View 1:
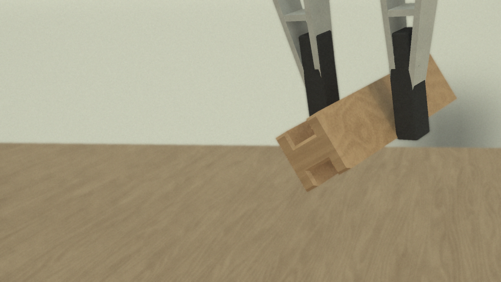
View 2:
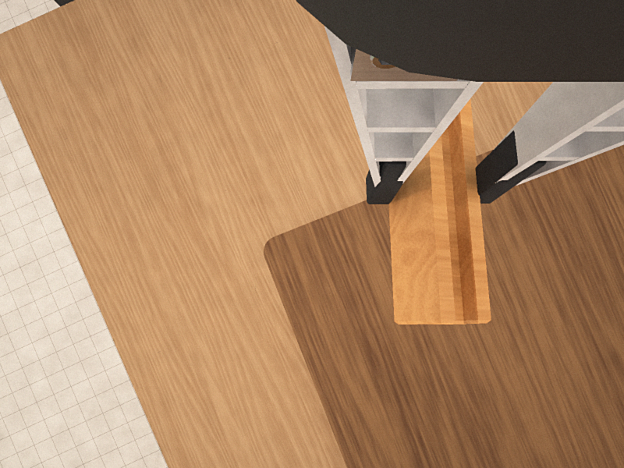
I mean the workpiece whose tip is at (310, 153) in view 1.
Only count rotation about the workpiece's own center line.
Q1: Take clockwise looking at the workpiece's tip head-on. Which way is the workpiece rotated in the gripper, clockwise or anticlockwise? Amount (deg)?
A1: Anticlockwise, 28.1 degrees

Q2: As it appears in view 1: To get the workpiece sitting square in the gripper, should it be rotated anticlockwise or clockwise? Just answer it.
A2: Clockwise

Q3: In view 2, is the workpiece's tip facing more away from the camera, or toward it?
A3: Away
